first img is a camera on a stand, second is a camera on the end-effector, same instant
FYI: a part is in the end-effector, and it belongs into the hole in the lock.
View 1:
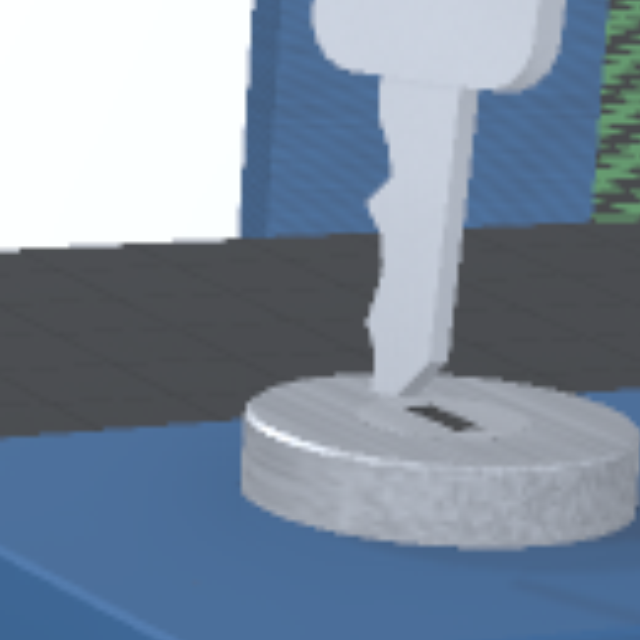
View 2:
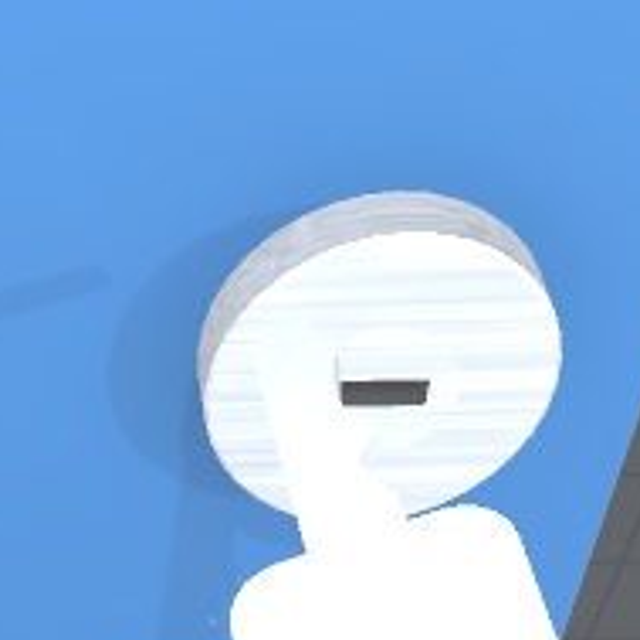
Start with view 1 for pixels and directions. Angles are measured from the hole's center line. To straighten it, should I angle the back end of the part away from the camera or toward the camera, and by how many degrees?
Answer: Toward the camera, 7 degrees
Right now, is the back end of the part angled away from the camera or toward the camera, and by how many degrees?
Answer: Away from the camera, 7 degrees
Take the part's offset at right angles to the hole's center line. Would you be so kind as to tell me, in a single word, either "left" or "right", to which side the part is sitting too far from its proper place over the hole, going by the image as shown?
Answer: left
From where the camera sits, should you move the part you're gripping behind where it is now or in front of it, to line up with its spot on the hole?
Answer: Behind
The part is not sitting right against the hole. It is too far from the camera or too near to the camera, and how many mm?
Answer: Too near to the camera, by 14 mm.
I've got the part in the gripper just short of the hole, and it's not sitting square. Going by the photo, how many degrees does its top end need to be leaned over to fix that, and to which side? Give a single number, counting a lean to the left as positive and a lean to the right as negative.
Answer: 3°
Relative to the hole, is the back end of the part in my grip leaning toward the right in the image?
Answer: Yes
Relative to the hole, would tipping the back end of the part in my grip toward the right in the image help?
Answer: No
